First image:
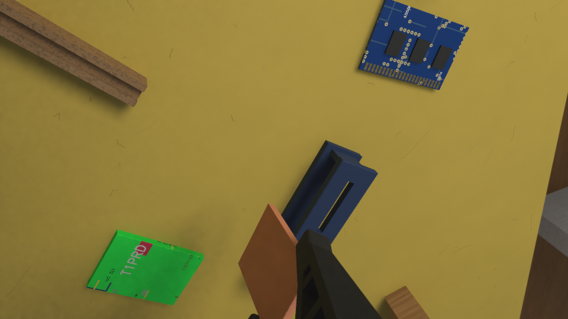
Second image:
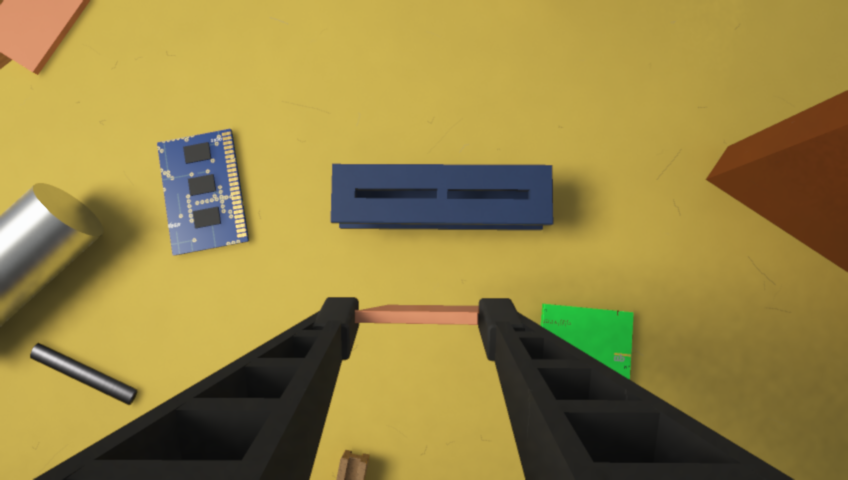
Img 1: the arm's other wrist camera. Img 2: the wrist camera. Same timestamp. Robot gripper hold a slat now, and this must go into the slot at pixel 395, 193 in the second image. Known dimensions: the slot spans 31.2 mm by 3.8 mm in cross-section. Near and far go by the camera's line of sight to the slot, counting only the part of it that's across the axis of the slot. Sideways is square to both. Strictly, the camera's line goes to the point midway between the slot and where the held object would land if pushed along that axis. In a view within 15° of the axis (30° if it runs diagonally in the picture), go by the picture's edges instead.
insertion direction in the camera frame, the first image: [-0.29, -0.48, 0.83]
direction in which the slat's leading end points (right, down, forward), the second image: [0.12, 0.09, 0.99]
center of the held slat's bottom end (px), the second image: [432, 309]
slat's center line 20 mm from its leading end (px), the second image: [425, 312]
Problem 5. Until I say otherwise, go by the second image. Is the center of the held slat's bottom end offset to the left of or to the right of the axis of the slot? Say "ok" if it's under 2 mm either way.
right
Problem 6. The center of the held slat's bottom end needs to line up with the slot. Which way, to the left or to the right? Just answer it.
left
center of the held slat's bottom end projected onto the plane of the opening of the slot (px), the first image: [246, 210]
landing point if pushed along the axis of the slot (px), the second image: [432, 307]
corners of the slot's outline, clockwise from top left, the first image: [348, 181], [354, 183], [322, 233], [316, 231]
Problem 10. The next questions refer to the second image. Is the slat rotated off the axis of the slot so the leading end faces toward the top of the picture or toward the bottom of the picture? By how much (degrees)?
0.2 deg down
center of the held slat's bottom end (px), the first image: [255, 234]
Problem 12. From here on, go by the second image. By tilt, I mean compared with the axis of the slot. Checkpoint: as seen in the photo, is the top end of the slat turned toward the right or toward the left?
left
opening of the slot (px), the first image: [334, 208]
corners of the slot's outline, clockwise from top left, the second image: [354, 188], [437, 188], [437, 198], [354, 198]
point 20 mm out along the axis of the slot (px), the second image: [391, 182]
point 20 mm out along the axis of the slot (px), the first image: [352, 233]
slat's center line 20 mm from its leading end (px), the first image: [270, 263]
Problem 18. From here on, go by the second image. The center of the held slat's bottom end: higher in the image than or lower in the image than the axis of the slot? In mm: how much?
42.5 mm lower
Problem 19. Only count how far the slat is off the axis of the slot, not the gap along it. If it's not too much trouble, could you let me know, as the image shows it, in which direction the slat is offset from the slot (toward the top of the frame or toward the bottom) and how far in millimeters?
Toward the bottom of the frame, 42.5 mm
